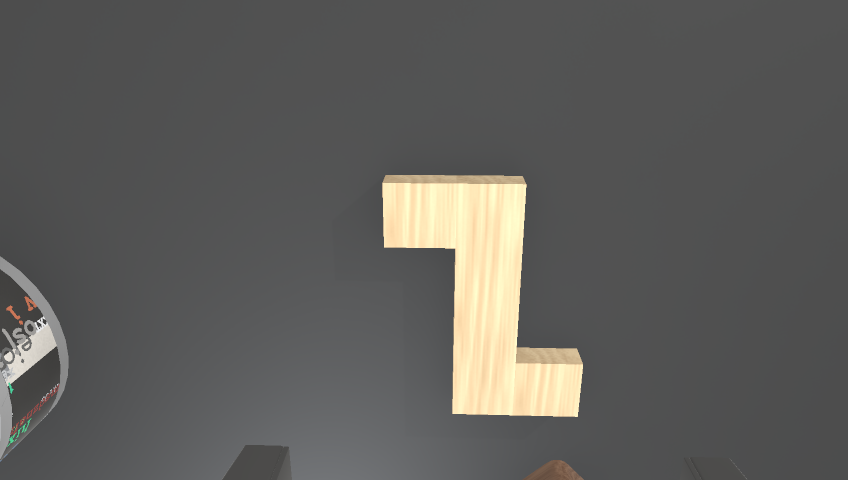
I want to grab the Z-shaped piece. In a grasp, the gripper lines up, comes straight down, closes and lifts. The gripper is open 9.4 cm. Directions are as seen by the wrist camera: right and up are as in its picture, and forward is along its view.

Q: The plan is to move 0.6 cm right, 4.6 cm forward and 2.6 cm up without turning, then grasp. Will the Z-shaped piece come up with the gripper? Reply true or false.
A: false
